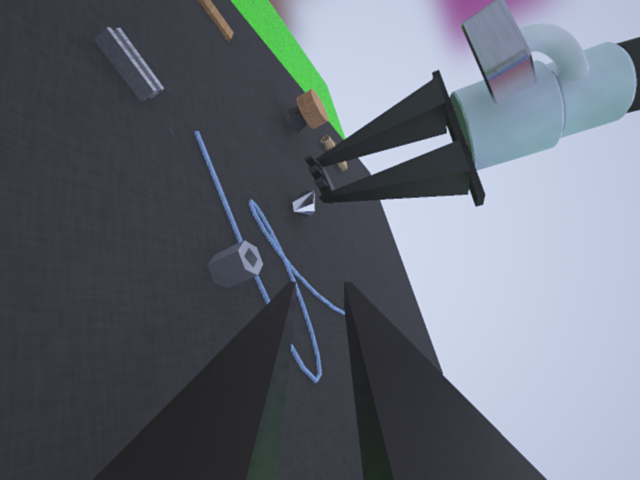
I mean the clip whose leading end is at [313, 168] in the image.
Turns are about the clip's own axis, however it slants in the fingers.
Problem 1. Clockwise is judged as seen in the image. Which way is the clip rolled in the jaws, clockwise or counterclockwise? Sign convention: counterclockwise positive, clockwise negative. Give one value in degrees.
12
